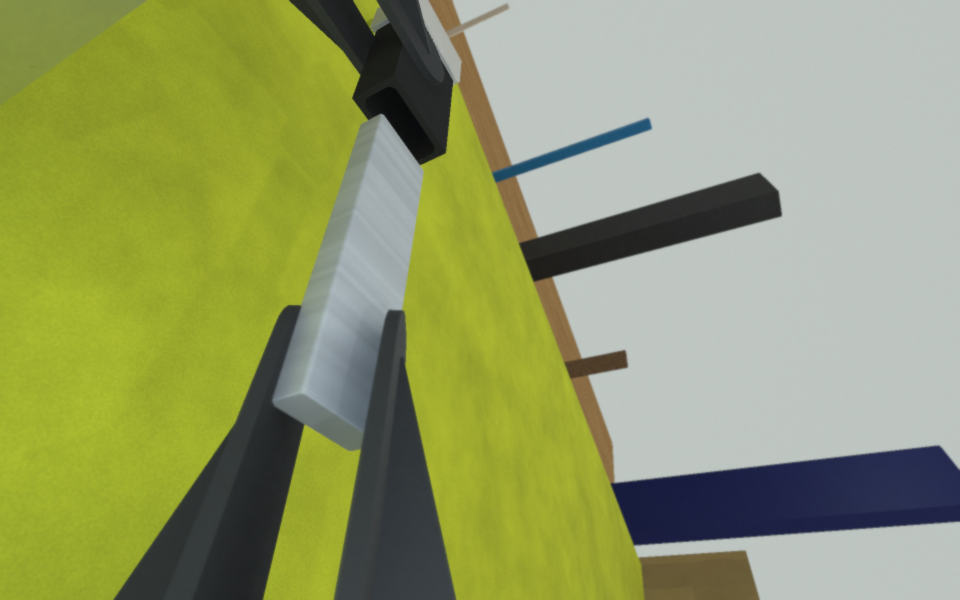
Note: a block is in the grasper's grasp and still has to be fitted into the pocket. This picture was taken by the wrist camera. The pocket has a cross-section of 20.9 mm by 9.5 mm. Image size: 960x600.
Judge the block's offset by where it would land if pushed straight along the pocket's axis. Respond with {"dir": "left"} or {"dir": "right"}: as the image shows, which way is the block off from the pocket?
{"dir": "left"}
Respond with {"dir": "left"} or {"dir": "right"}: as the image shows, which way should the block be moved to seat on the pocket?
{"dir": "right"}
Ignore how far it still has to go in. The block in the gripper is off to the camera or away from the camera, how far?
To the camera, 1 mm.
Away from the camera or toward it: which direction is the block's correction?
Away from the camera.
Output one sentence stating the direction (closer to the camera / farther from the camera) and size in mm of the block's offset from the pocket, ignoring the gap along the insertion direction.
The block is 1 mm closer to the camera.
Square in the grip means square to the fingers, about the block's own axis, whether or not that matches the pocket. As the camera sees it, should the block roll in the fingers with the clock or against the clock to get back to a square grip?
with the clock
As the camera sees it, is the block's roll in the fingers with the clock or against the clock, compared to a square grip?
against the clock
